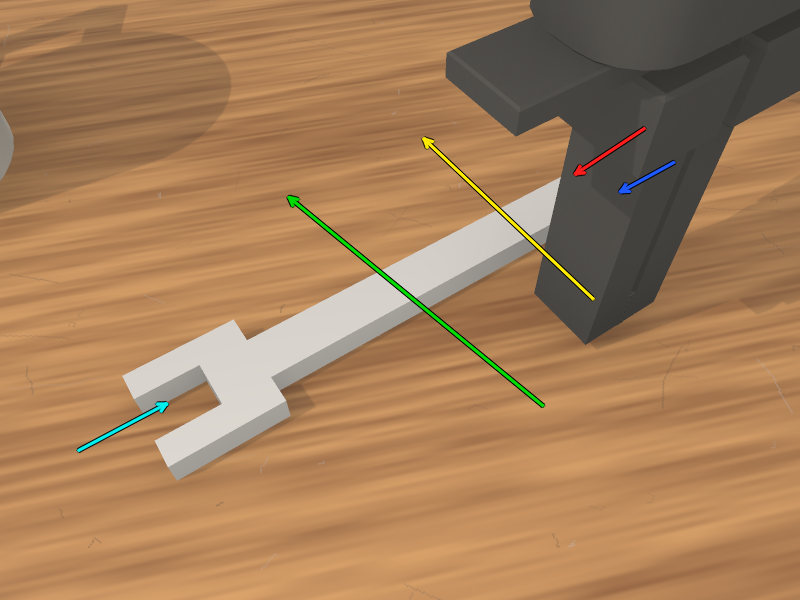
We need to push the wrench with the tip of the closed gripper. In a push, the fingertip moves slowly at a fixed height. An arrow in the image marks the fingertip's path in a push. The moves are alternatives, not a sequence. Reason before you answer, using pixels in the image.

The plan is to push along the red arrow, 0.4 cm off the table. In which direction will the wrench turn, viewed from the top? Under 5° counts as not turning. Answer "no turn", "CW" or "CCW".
Center of mass: [396, 293]
Path: [644, 128] to [575, 173]
Looking along the push, its line passes 0.1 cm right of the center of mass.
That leaves almost no lever to turn it.
Answer: no turn

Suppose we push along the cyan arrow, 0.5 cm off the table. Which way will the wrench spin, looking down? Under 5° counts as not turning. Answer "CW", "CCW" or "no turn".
Center of mass: [396, 293]
Path: [78, 450] to [166, 403]
Looking along the push, its line passes 0.4 cm left of the center of mass.
That leaves almost no lever to turn it.
Answer: no turn
